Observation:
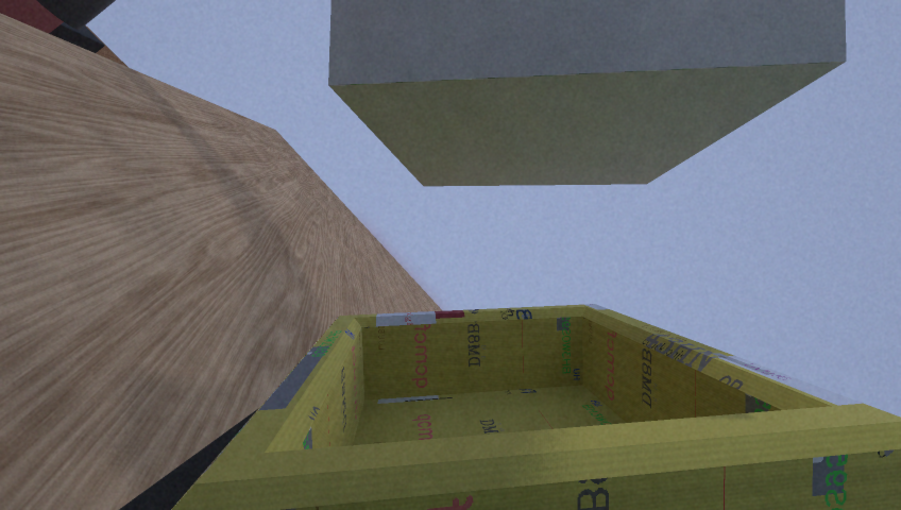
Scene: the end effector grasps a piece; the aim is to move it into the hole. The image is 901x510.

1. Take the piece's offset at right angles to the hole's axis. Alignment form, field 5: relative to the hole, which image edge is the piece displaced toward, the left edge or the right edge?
Right edge
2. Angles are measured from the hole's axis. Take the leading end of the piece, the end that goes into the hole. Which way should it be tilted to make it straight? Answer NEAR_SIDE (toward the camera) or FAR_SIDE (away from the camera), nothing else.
FAR_SIDE
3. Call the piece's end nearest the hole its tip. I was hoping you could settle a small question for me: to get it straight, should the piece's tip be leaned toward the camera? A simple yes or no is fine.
No
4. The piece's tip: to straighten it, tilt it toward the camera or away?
Away, by 6°.
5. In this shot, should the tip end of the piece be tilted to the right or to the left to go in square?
It should be tilted to the right.
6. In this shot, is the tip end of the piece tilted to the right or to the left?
It's tilted to the left.
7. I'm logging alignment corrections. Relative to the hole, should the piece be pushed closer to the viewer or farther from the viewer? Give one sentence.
It should be pushed farther from the viewer.
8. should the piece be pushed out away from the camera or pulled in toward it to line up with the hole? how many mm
pushed out away from the camera, 1.1 mm
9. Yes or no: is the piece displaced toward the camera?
Yes
